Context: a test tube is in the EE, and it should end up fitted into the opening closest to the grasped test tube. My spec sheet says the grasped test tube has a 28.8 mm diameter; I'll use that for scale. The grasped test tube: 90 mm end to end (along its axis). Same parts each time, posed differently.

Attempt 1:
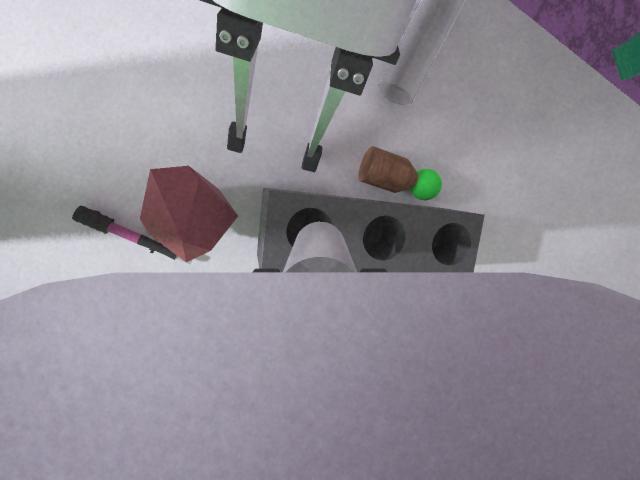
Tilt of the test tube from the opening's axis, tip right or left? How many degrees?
12 degrees right
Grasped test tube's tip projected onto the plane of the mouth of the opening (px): (311, 238)
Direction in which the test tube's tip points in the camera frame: [0.00, -0.17, 0.98]

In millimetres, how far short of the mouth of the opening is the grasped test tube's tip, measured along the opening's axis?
Hard to tell when looking along the axis: about 21 to 45 mm. A side view would help.

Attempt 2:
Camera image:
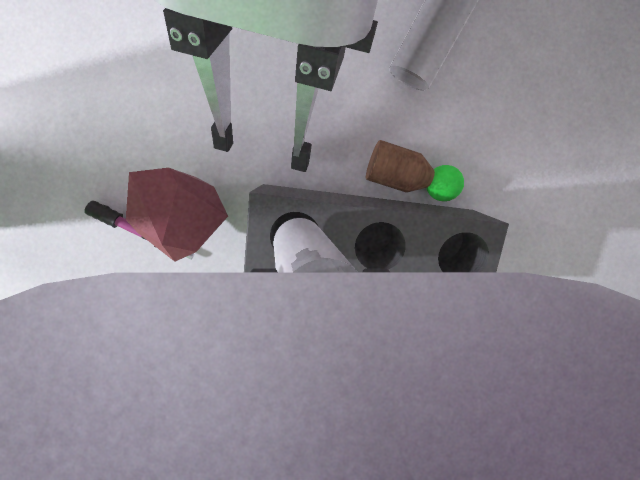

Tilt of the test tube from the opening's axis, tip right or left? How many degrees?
9 degrees left

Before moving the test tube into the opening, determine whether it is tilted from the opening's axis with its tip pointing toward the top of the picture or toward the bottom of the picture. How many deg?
3 degrees down
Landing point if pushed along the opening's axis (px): (300, 237)
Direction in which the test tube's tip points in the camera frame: [-0.15, -0.20, 0.97]

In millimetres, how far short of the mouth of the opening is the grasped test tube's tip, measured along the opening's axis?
Hard to tell when looking along the axis: about 6 to 28 mm. A side view would help.

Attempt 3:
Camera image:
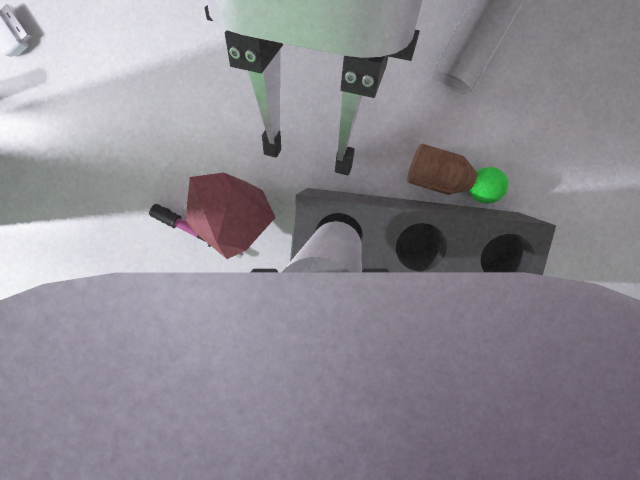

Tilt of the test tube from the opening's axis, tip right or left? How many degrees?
0 degrees

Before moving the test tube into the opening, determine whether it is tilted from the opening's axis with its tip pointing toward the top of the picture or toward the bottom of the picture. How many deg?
3 degrees down
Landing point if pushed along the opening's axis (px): (338, 237)
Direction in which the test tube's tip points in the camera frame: [0.12, -0.18, 0.98]

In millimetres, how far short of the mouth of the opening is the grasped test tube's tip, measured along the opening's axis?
Hard to tell when looking along the axis: about 16 to 39 mm. A side view would help.

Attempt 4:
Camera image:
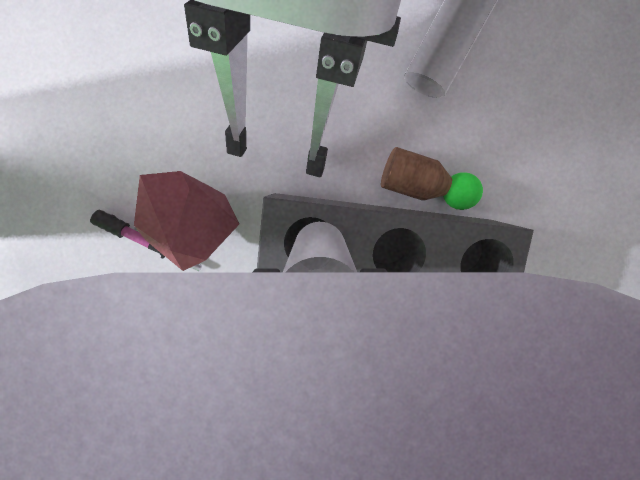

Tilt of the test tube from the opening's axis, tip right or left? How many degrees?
0 degrees

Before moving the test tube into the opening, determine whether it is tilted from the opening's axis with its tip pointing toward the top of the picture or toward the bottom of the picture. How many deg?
0 degrees
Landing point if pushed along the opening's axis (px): (320, 245)
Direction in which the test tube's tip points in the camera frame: [0.00, -0.17, 0.98]

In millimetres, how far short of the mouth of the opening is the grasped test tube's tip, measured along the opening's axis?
Hard to tell when looking along the axis: about 0 to 17 mm. A side view would help.

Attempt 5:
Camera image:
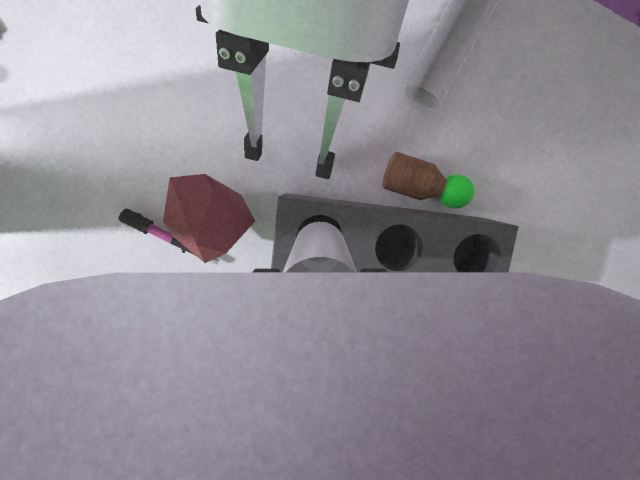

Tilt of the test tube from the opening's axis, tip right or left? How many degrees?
0 degrees

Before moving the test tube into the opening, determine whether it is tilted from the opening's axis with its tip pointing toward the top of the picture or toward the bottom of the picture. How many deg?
0 degrees
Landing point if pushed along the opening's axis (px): (320, 238)
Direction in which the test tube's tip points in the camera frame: [0.00, -0.17, 0.98]

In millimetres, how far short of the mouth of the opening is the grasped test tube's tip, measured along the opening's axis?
Hard to tell when looking along the axis: about 20 to 43 mm. A side view would help.
